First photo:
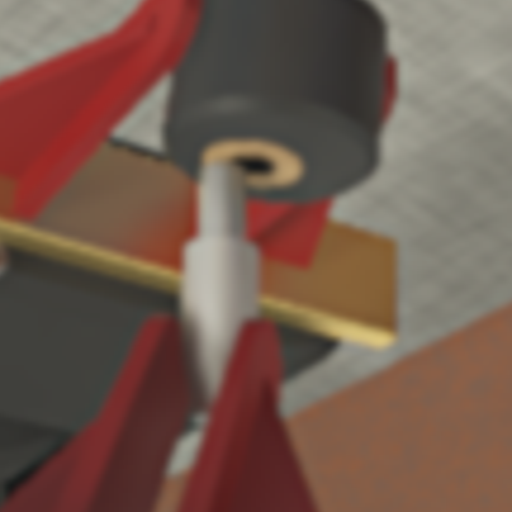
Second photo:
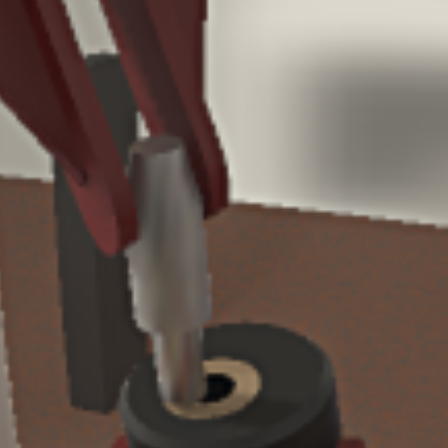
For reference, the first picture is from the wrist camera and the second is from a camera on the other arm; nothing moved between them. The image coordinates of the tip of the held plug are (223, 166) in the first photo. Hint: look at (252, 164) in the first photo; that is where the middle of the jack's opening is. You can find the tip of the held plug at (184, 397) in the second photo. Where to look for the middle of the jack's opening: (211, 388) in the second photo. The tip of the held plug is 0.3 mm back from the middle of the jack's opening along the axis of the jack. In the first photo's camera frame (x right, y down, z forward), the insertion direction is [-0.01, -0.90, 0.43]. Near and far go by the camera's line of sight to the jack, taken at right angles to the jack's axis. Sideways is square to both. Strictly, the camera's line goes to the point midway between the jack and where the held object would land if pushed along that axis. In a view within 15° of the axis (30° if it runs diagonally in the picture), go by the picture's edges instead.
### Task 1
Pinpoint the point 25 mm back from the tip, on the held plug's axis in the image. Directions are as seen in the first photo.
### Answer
(219, 368)
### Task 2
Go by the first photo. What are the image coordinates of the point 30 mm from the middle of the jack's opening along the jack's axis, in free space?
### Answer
(229, 409)
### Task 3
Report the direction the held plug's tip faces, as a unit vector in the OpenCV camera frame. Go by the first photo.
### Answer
[-0.09, -0.90, 0.43]
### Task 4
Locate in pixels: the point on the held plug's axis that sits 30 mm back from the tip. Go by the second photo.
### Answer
(157, 154)
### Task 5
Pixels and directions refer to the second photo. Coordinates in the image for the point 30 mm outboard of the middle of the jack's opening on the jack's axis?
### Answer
(167, 153)
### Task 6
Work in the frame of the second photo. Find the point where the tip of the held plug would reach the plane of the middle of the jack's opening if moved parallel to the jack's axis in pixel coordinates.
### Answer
(185, 399)
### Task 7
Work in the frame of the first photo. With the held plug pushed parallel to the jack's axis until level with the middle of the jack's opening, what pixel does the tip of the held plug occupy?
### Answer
(224, 164)
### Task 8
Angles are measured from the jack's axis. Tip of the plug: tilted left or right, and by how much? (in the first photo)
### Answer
Left by 4°
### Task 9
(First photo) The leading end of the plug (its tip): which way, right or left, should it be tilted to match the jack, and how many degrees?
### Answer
Right, 4°
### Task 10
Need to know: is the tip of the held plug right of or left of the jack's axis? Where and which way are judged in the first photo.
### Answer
left
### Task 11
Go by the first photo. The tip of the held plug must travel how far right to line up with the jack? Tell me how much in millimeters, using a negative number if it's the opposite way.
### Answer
3.4
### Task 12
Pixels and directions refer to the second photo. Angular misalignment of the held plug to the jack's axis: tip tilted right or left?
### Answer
left
